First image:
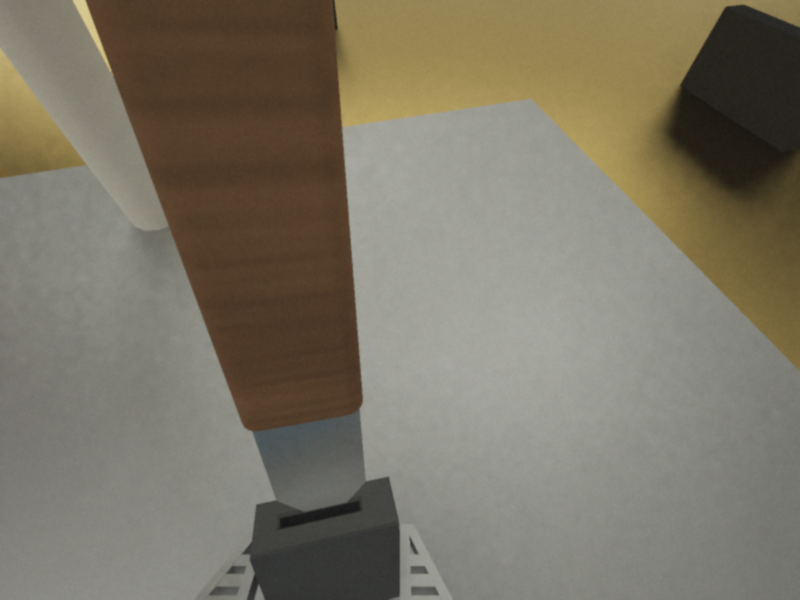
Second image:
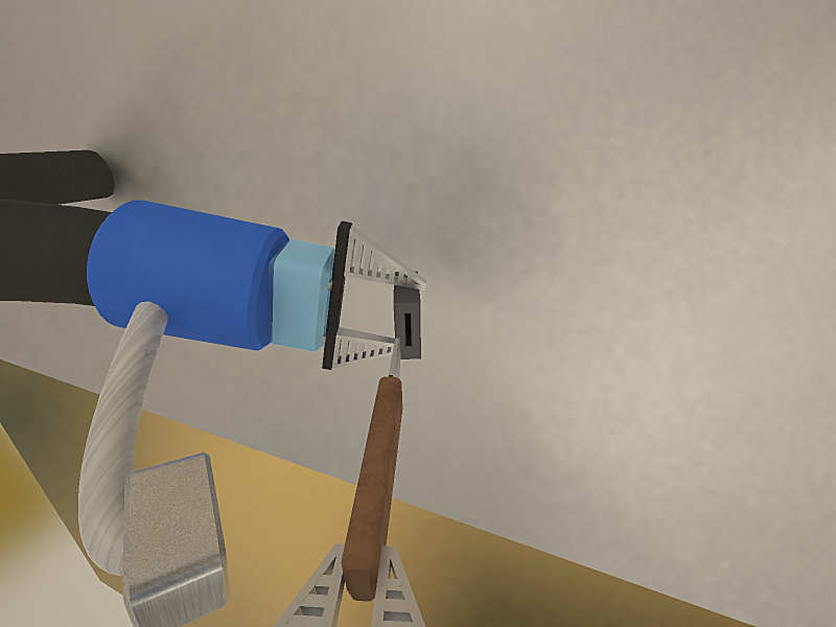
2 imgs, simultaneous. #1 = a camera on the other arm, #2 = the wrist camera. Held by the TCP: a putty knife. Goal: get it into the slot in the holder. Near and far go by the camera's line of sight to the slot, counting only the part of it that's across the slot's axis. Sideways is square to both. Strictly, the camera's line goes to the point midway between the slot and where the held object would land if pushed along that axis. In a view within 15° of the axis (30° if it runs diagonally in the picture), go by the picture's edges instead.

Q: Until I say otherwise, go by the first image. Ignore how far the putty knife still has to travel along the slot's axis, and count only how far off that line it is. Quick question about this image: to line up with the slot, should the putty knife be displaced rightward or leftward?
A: It should be displaced leftward.
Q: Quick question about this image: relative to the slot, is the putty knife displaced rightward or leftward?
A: It's displaced rightward.
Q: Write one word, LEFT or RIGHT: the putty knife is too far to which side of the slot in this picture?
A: RIGHT
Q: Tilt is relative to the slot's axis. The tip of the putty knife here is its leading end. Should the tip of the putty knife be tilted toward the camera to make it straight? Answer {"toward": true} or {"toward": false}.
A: {"toward": true}
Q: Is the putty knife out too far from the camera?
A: No
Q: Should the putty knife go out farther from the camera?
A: Yes
